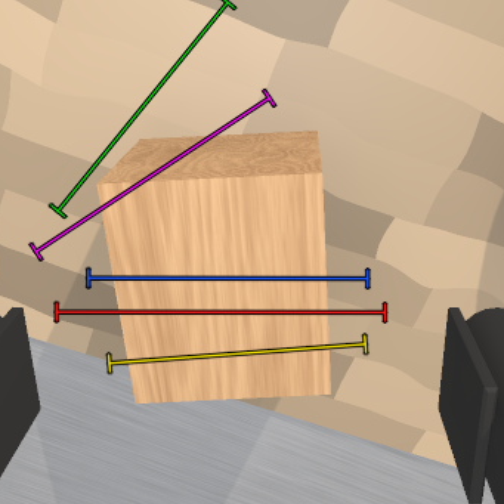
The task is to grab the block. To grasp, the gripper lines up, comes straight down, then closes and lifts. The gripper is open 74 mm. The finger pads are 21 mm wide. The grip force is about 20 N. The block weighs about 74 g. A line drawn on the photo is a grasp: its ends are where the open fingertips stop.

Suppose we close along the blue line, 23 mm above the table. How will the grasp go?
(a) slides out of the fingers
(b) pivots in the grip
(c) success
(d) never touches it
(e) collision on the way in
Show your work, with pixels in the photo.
Open fingertips: (88, 278) and (367, 278)
Way in: clear.
The fingers overlap it by 20 mm from their tips.
Width at the pads: 49 mm
Once gripped, the pads press on it head-on.
Weight: about 74 g
Center of mass: (230, 260), 5 mm horizontally from the middle of where it's gripped
The pads can hold that.
Answer: c
